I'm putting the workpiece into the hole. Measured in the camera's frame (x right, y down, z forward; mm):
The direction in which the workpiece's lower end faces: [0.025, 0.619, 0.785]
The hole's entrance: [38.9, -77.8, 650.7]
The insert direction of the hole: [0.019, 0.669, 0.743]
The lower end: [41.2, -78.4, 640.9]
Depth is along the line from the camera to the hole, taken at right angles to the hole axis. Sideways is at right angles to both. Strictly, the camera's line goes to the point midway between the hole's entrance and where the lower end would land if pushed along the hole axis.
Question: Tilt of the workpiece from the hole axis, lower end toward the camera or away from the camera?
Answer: Away

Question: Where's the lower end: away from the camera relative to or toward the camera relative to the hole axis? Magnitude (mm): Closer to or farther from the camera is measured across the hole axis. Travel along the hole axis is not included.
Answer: 6 mm toward

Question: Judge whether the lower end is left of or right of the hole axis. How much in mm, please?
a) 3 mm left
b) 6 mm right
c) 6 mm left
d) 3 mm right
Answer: d

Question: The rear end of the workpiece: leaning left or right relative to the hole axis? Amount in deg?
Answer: 0 deg
